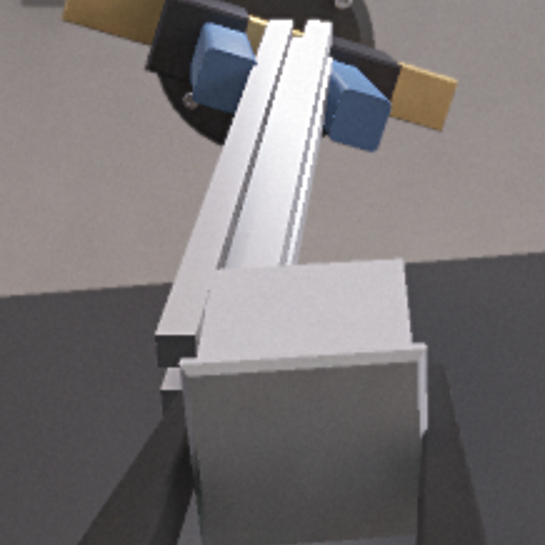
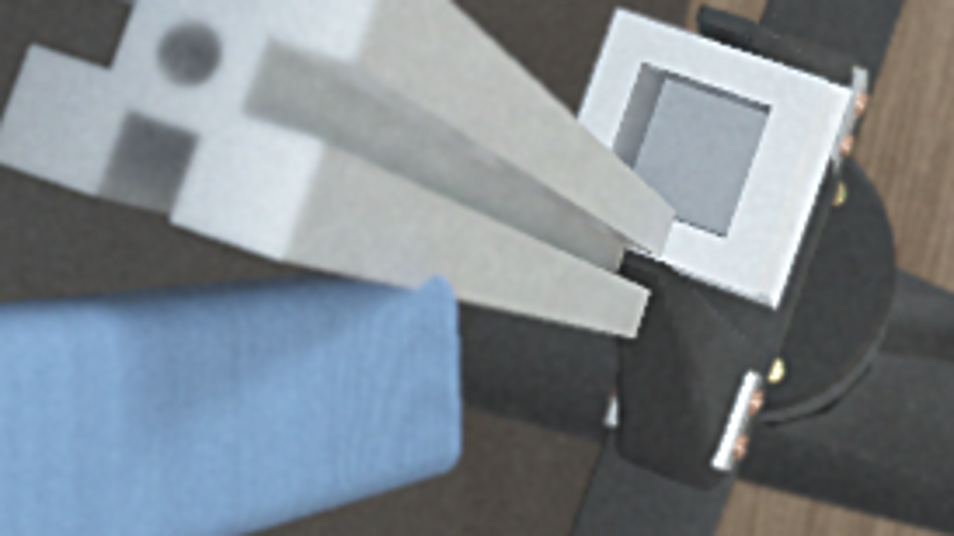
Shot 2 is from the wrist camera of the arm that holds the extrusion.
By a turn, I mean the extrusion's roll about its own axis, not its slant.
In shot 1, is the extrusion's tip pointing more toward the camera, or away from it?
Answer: toward

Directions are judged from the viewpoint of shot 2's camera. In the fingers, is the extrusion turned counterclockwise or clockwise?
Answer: clockwise

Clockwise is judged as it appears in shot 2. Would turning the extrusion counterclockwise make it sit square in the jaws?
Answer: yes

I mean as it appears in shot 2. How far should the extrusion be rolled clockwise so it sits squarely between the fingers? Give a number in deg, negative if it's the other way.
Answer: -20
